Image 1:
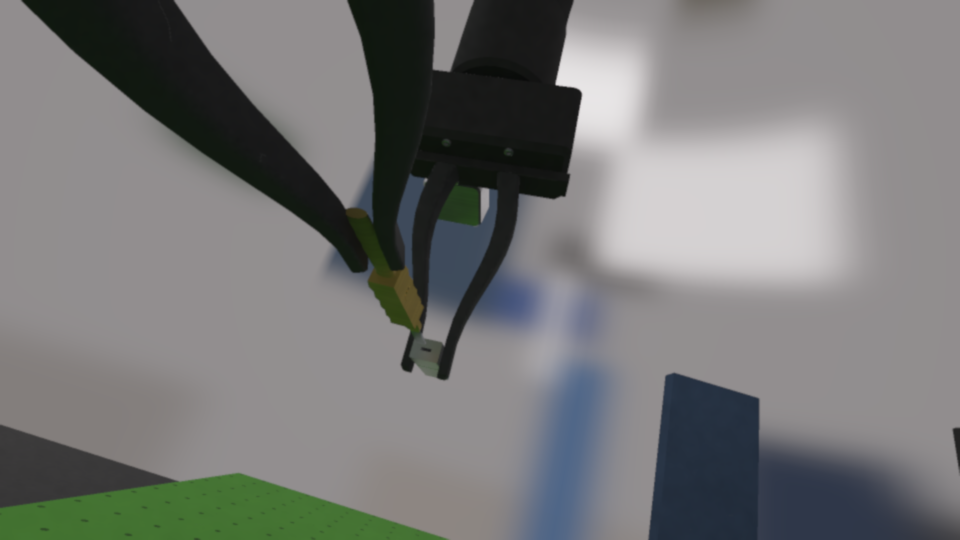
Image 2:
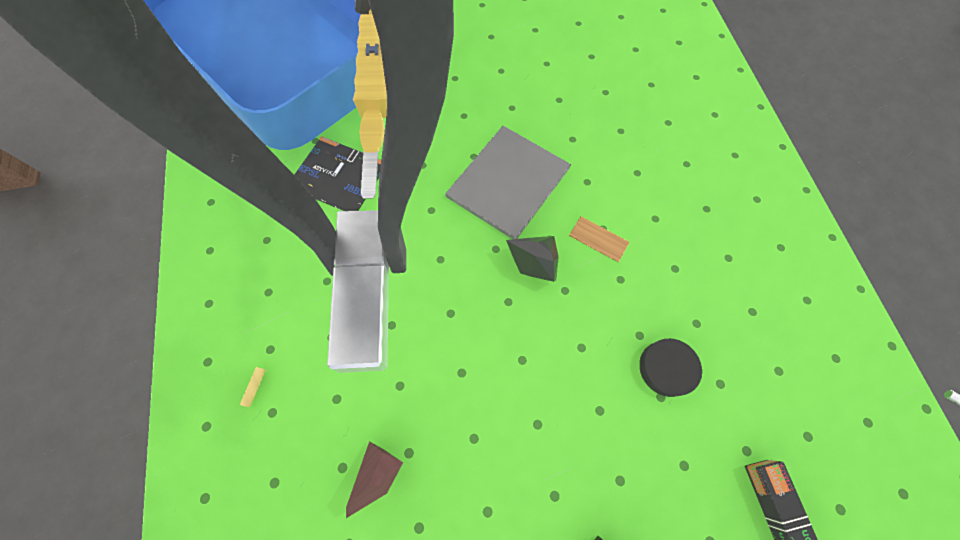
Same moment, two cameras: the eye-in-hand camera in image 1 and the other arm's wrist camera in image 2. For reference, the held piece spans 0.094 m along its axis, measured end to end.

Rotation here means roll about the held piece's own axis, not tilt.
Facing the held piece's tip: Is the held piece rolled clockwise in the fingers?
no

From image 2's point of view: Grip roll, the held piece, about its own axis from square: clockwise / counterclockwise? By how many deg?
counterclockwise, 21°

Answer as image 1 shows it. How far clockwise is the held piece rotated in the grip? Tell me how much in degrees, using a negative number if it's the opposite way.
21
